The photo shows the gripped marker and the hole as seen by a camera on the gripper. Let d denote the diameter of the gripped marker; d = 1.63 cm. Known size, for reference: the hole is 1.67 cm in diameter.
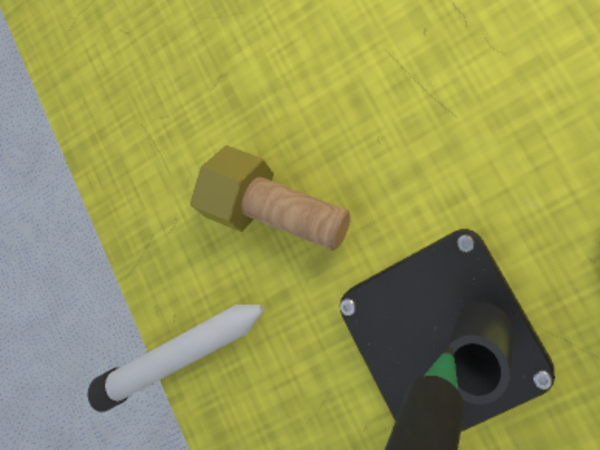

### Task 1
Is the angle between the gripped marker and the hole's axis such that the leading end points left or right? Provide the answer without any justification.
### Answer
left
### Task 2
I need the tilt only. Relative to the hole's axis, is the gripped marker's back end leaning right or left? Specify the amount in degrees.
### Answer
1.9° right
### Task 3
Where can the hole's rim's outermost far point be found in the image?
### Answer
[468, 393]
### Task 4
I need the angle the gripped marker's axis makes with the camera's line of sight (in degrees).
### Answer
27.2
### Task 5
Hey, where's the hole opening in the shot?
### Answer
[475, 369]
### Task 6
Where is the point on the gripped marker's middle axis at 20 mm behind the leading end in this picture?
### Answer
[441, 381]
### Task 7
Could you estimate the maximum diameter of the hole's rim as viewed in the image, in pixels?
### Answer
55
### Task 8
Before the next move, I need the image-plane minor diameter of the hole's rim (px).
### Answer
48
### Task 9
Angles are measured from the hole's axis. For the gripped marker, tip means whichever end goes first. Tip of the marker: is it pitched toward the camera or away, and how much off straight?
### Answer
Toward, 1.9°
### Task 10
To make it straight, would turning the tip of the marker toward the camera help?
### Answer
No
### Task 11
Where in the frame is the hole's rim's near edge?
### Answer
[482, 345]
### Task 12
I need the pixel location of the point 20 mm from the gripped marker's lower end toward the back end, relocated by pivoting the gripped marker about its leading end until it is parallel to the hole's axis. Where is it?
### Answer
[439, 378]
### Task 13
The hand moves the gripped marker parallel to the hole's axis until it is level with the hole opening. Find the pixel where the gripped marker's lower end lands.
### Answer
[452, 343]
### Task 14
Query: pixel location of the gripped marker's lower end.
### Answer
[450, 348]
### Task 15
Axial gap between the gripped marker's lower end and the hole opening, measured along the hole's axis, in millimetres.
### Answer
4.1 mm
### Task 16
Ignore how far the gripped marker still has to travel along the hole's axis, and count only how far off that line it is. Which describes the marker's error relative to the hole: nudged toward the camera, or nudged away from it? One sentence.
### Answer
It's nudged toward the camera.
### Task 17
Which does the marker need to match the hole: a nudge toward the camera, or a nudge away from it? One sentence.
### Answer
It needs a nudge away from the camera.
